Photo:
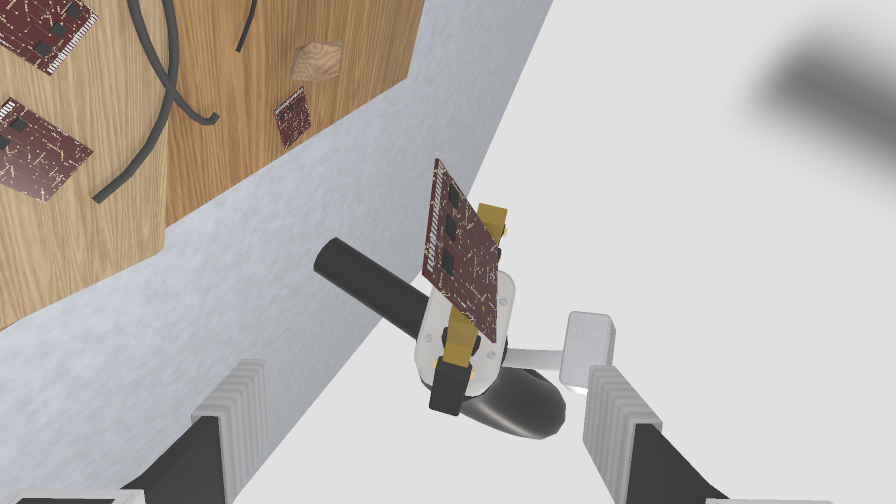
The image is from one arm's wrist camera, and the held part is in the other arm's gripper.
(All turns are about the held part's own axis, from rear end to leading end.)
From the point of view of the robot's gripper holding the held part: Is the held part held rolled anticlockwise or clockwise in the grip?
Clockwise
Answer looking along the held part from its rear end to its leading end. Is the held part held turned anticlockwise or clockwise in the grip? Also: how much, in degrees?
13° clockwise
